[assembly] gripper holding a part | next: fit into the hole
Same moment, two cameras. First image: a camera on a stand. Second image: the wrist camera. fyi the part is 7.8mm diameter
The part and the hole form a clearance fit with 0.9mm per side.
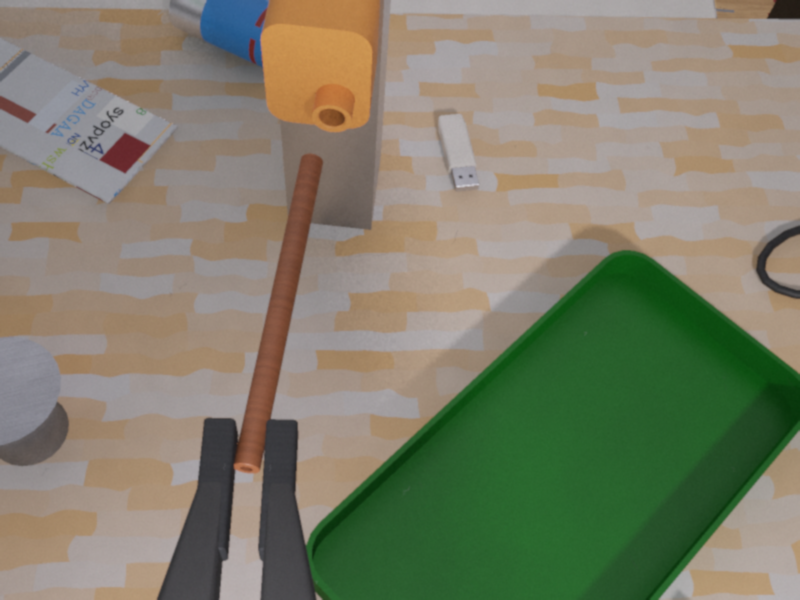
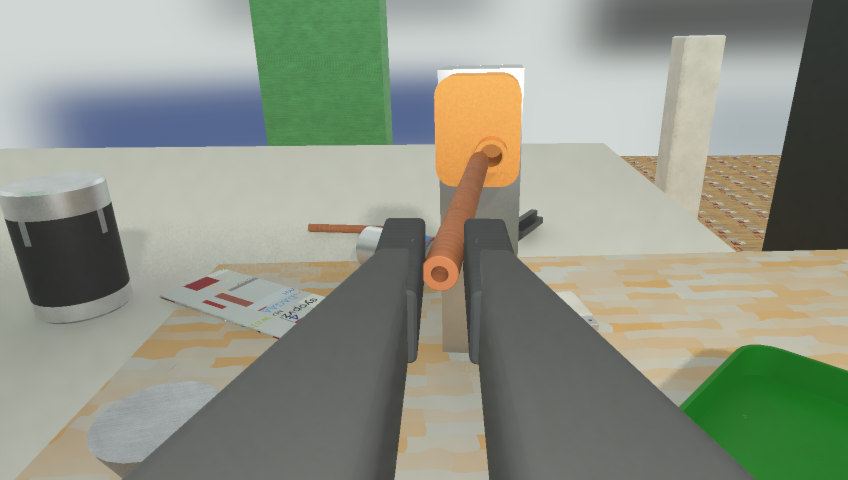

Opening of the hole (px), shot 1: (331, 118)
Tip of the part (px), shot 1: (312, 160)
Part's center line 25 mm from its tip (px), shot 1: (299, 220)
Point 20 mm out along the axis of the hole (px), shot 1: (324, 162)
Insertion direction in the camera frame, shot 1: [0.09, -0.86, 0.50]
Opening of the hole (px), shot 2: (490, 156)
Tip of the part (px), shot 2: (479, 161)
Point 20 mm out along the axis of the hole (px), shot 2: (489, 166)
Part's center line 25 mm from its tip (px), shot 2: (474, 176)
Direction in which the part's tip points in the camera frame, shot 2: [0.16, -0.35, 0.92]
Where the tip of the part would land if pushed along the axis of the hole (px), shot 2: (481, 151)
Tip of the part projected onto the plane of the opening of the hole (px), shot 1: (320, 113)

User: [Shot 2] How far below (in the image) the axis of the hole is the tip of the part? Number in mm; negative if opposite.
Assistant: -2.3

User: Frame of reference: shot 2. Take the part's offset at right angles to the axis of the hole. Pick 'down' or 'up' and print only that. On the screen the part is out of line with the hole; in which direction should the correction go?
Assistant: down

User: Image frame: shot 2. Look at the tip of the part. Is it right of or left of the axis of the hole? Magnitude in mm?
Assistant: 4.1 mm left

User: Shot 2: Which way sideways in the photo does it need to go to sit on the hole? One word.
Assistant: right

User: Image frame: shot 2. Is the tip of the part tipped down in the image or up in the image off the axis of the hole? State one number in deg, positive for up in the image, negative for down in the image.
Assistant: 0

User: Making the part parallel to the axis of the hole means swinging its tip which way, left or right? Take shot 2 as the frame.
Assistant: Left

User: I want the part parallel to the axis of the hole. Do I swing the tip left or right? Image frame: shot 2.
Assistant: Left
